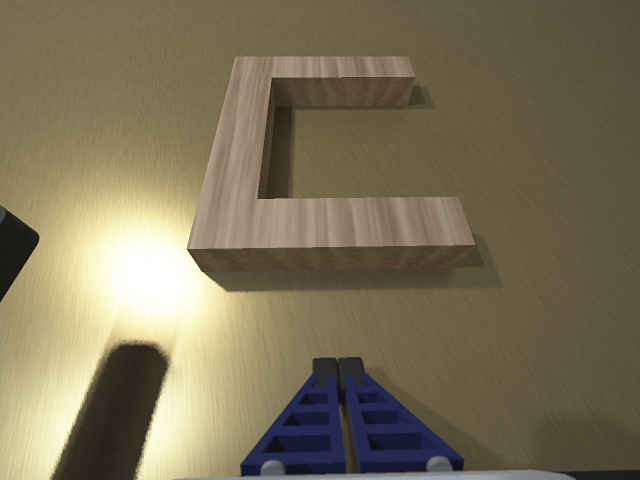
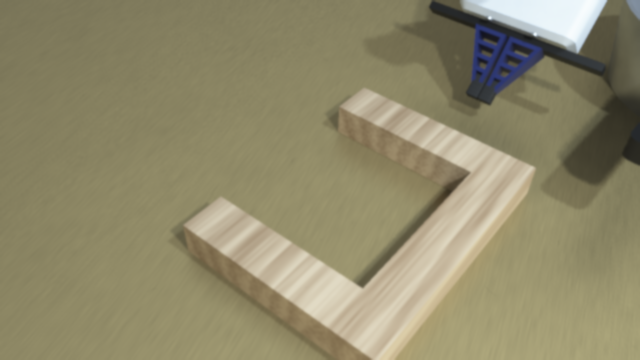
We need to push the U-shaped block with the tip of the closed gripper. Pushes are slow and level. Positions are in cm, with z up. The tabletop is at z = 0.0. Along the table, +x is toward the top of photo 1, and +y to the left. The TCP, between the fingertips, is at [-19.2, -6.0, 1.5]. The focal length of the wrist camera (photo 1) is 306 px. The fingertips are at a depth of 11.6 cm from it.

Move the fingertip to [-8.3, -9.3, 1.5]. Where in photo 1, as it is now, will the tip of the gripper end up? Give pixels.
[388, 166]

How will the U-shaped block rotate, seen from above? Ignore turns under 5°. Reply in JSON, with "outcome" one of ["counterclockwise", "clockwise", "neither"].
{"outcome": "counterclockwise"}

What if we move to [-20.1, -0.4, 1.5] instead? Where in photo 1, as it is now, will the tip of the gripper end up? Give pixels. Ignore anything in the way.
[185, 393]

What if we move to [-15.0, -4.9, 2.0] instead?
[310, 262]

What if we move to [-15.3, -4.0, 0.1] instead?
[292, 287]

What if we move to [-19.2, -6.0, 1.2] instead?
[336, 368]

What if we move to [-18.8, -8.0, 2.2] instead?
[392, 351]

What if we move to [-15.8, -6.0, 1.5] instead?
[334, 285]
